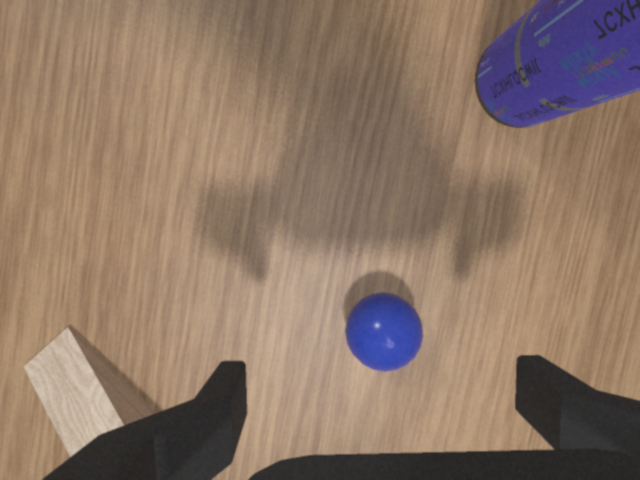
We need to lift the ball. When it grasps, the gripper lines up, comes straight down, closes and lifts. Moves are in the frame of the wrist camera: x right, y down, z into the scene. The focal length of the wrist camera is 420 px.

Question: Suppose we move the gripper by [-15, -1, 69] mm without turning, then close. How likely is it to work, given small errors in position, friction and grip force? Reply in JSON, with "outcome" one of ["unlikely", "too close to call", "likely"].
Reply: {"outcome": "likely"}
